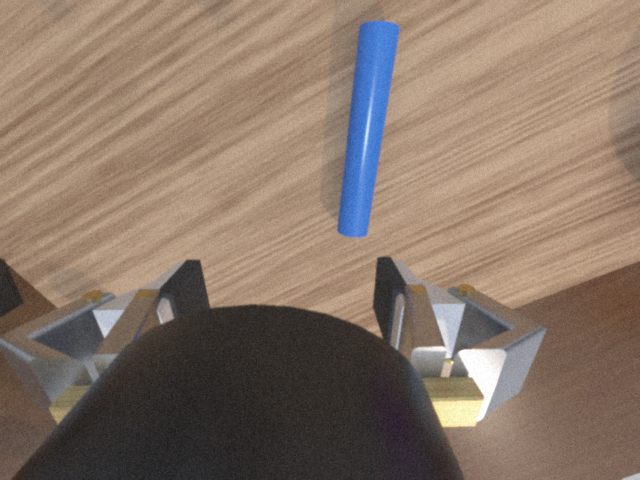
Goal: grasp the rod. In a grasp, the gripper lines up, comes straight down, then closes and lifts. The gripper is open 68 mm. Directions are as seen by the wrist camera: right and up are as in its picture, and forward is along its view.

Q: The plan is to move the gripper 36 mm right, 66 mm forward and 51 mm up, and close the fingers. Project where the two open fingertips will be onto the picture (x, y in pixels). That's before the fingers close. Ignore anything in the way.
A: [305, 189] and [408, 188]

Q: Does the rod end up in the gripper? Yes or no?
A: Yes
